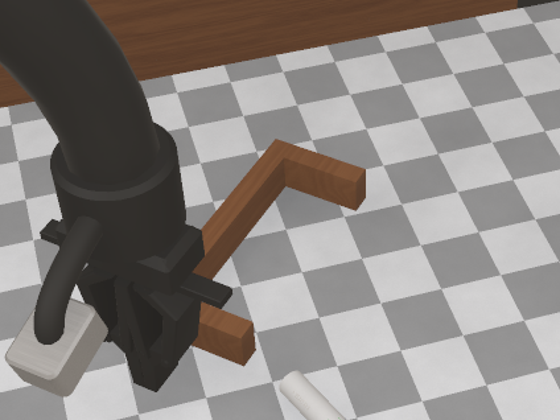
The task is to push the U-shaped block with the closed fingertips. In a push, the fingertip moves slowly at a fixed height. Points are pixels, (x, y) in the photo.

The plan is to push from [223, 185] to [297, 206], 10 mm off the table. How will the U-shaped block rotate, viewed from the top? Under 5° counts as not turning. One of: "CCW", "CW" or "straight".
CW
